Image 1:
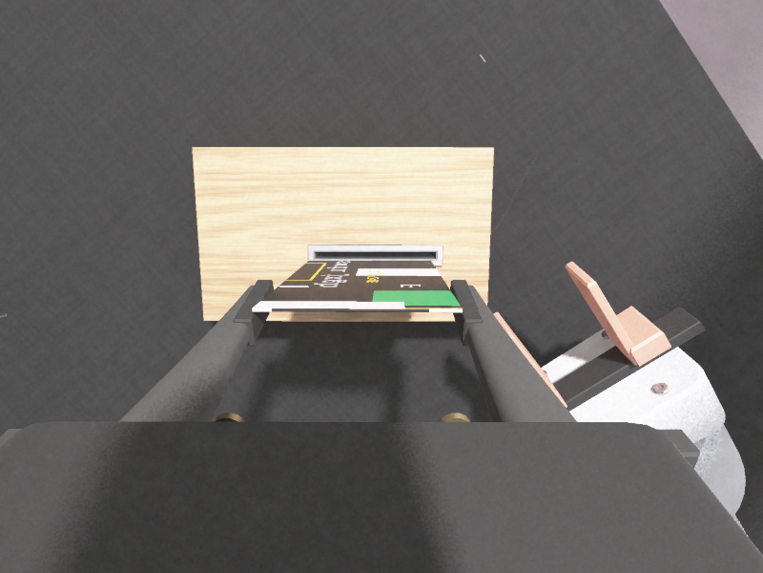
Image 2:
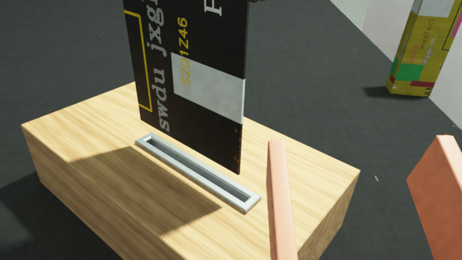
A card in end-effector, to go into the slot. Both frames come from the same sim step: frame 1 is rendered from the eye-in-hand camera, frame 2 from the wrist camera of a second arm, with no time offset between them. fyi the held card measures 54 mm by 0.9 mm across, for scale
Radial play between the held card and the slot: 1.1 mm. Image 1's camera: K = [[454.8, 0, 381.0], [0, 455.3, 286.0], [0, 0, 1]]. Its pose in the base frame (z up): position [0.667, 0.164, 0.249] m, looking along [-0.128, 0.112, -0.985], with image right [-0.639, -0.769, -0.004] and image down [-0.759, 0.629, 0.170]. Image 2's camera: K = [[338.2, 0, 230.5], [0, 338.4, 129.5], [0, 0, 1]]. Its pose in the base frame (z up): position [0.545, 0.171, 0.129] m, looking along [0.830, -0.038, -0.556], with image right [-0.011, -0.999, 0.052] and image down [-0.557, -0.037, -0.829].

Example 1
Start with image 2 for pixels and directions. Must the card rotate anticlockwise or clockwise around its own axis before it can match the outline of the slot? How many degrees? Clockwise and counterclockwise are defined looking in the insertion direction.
0°
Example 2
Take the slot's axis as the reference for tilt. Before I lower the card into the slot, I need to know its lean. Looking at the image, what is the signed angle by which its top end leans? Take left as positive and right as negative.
2°
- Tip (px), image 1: [370, 261]
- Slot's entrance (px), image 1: [375, 255]
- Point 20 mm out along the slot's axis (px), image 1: [374, 260]
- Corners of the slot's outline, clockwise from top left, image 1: [314, 252], [436, 252], [436, 259], [314, 258]
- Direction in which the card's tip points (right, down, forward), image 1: [0.01, -0.20, 0.98]
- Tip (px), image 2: [185, 144]
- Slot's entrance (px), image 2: [192, 165]
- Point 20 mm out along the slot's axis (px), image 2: [191, 124]
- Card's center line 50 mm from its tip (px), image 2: [177, 16]
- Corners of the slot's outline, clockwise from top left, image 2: [145, 139], [150, 137], [249, 196], [244, 201]
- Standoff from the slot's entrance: 0.0104 m
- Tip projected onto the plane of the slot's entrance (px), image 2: [185, 165]
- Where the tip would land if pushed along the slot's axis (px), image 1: [370, 259]
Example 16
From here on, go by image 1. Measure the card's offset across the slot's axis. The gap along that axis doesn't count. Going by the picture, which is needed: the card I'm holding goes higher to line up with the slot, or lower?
higher
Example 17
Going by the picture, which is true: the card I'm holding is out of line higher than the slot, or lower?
lower
